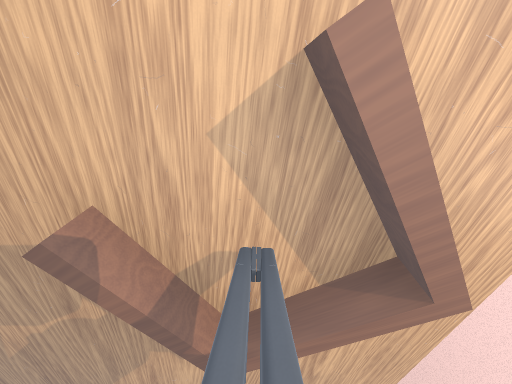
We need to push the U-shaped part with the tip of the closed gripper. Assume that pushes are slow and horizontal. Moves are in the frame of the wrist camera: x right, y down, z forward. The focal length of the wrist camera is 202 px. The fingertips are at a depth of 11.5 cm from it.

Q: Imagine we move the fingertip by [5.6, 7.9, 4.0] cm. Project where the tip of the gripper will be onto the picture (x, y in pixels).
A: [329, 338]

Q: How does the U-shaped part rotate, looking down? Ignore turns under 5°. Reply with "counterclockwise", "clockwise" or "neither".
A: neither
